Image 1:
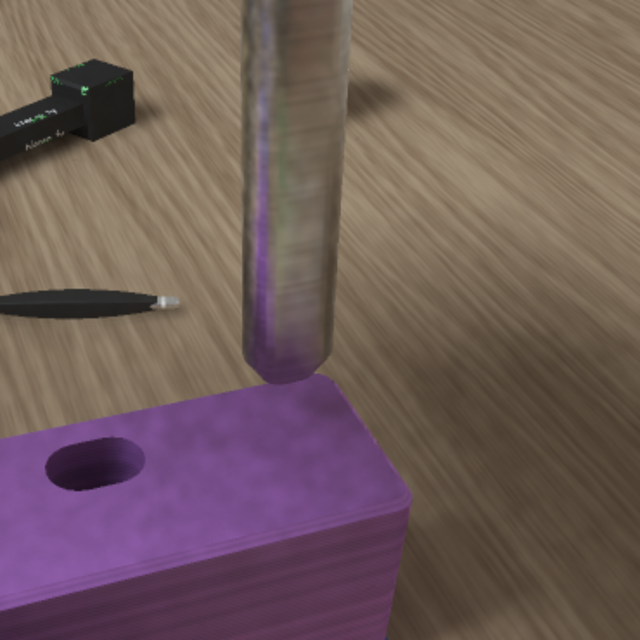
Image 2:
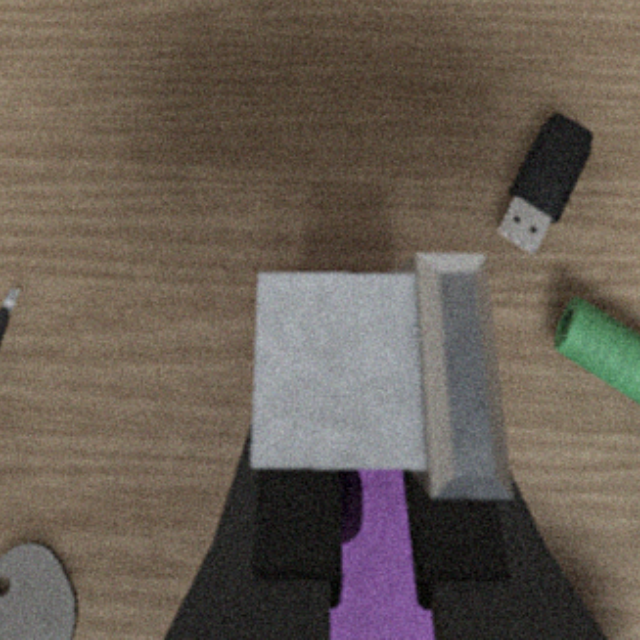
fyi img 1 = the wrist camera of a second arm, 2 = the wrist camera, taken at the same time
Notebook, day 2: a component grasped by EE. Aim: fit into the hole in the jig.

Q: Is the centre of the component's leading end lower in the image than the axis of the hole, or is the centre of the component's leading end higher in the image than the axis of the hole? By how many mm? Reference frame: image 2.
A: higher, 30.5 mm
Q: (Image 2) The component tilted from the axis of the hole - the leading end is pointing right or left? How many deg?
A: right, 1 degree
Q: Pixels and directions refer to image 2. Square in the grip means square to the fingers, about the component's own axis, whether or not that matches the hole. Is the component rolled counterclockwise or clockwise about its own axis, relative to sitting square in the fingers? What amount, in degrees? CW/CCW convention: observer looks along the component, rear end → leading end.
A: 0 degrees
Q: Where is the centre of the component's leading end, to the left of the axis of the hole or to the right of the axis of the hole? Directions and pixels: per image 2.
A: left
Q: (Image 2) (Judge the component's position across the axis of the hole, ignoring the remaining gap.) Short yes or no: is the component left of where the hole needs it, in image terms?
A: Yes
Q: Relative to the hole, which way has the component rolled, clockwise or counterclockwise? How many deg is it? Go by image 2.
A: 0 degrees
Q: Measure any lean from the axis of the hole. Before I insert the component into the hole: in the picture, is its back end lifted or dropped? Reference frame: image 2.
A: Dropped
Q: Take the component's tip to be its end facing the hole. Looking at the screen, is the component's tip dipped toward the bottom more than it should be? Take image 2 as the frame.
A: No
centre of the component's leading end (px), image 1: [287, 371]
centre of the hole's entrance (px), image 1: [95, 463]
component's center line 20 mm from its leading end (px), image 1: [290, 257]
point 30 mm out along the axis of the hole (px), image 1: [84, 294]
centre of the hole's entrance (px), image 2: [339, 500]
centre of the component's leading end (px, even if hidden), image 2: [336, 340]
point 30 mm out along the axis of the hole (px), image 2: [351, 526]
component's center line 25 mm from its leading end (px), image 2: [341, 341]
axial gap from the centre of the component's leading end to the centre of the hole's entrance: 9.2 mm
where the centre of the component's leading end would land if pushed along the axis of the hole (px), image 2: [333, 342]
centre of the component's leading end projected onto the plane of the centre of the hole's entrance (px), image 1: [283, 417]
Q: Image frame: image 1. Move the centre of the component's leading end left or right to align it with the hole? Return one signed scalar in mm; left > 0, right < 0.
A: 28.5
